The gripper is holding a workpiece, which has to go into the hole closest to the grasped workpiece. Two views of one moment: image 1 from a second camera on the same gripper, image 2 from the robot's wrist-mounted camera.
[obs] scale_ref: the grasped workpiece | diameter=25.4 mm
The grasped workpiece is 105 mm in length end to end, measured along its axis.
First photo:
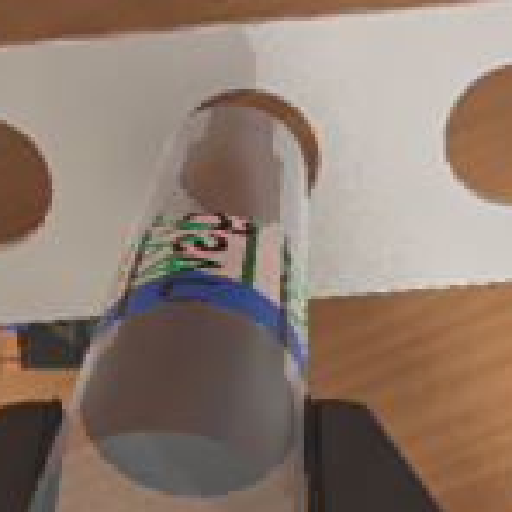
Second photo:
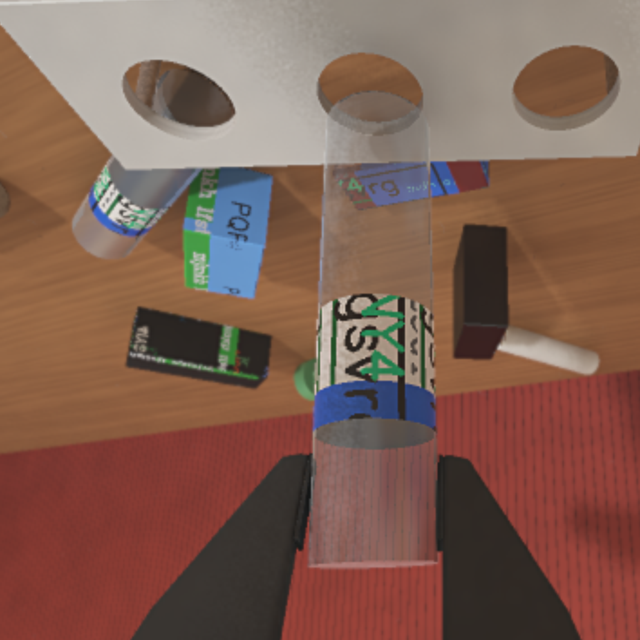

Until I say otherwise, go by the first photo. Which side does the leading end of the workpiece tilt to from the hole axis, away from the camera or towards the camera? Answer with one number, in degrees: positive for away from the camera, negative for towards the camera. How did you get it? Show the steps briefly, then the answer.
If it were straight, the workpiece would be seen about 18° from end-on
It's seen about 19° from end-on
Its rear end leans 19 - 18 = 1° away from the camera, so its leading end points towards the camera
=> -1
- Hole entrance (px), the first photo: (246, 161)
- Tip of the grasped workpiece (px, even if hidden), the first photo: (232, 173)
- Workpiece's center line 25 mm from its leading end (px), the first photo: (223, 226)
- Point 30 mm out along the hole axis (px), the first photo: (243, 220)
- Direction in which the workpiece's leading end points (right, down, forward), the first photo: [0.04, -0.43, 0.90]
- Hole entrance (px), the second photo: (370, 97)
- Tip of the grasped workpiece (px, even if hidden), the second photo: (378, 128)
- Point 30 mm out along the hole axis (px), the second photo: (365, 200)
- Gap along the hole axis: 8.8 mm
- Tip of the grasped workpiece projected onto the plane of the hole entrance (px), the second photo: (379, 99)
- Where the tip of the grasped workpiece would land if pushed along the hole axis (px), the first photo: (233, 158)
